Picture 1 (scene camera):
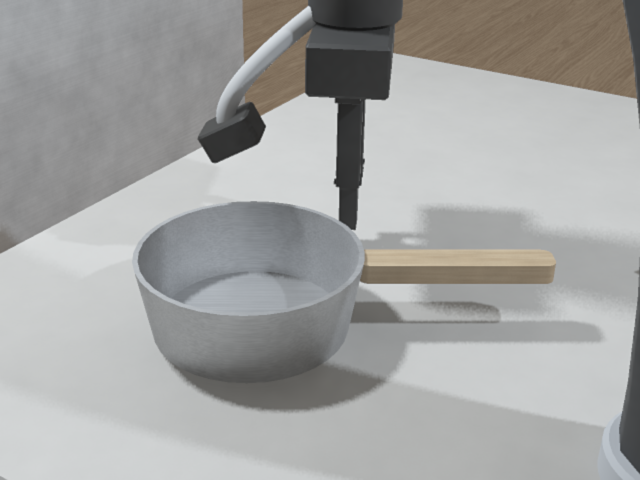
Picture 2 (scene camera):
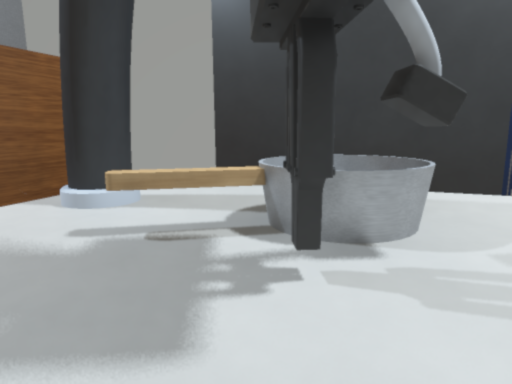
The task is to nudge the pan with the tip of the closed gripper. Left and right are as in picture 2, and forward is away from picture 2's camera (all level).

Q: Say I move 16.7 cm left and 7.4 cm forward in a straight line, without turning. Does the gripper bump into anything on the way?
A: Yes
